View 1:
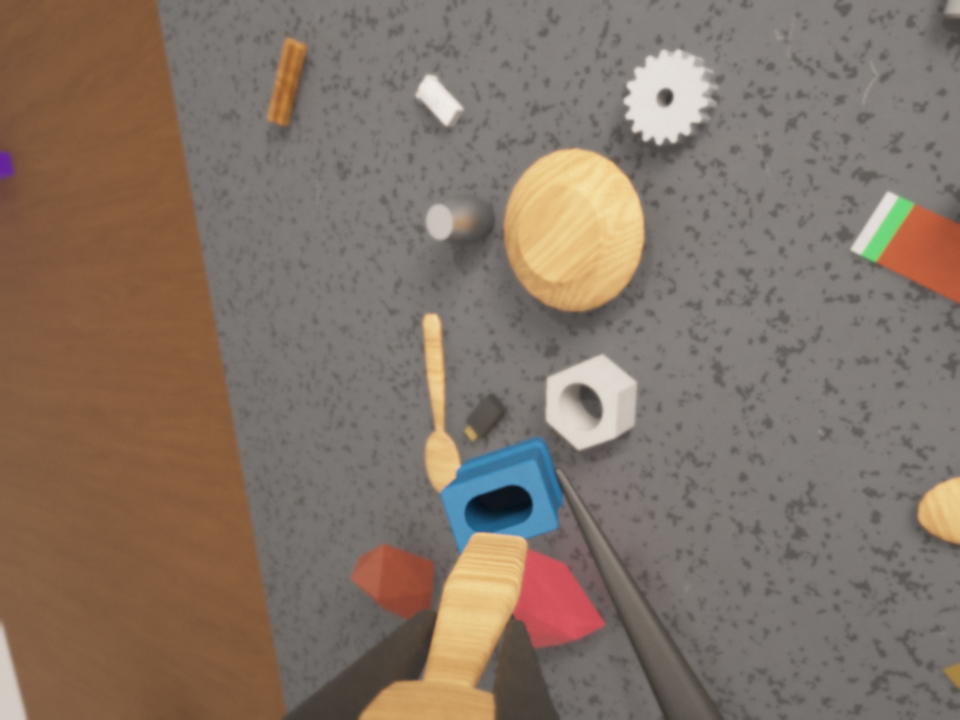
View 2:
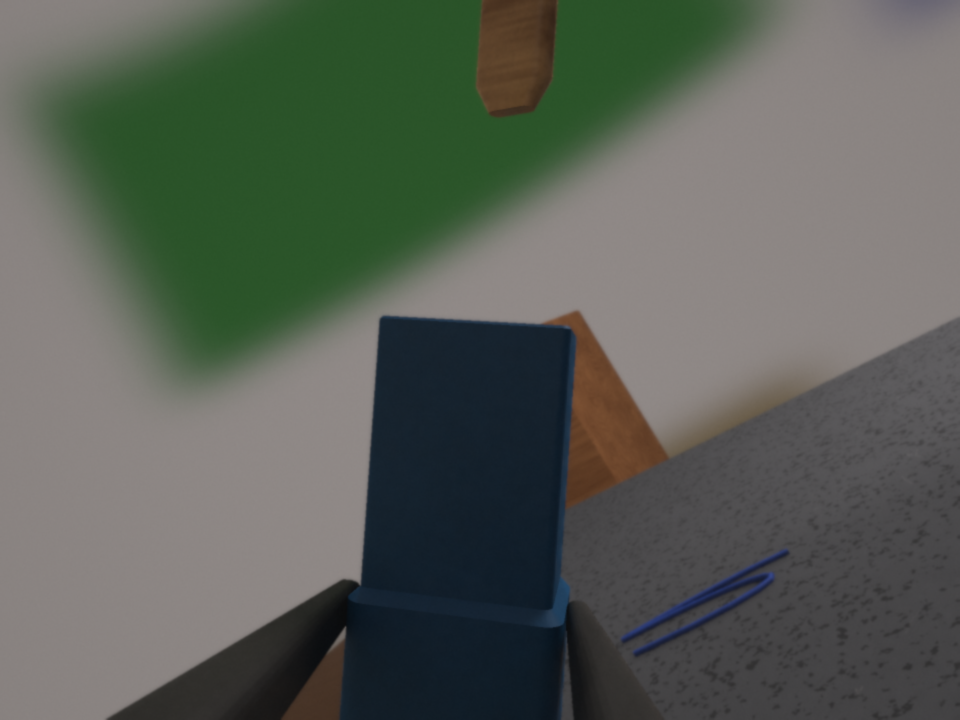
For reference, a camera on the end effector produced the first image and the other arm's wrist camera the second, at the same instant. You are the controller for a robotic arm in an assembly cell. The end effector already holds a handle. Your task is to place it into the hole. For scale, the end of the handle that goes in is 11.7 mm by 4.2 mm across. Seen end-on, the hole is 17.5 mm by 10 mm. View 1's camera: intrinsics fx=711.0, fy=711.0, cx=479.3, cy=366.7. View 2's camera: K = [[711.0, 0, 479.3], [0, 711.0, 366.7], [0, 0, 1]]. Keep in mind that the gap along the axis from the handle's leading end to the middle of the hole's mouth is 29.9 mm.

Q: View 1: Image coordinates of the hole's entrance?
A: (498, 509)

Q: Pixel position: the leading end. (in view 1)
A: (499, 540)

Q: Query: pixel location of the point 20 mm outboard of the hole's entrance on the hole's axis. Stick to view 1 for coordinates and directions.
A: (491, 525)

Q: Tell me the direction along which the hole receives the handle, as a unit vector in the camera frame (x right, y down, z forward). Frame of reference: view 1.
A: [0.11, 0.02, 0.99]

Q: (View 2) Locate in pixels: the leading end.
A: (511, 111)

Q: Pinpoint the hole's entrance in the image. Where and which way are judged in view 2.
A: (483, 325)

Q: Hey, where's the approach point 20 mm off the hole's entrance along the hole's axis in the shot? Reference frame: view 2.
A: (493, 185)

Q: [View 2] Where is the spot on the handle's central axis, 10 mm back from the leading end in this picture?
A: (516, 40)

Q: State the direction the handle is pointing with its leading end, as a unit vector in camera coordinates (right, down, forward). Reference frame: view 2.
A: [-0.07, 1.00, -0.01]

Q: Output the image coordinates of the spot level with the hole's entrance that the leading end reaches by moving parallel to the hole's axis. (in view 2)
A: (496, 325)

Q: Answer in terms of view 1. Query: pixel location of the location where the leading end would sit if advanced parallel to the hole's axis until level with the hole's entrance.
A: (509, 514)

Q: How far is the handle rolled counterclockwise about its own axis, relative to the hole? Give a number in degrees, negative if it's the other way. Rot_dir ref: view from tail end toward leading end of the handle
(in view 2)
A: -23

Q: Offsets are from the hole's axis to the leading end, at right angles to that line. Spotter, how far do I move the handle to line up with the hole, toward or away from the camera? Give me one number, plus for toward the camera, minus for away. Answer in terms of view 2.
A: -2.3 mm

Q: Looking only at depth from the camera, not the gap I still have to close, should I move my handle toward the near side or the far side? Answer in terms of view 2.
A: Toward the far side.
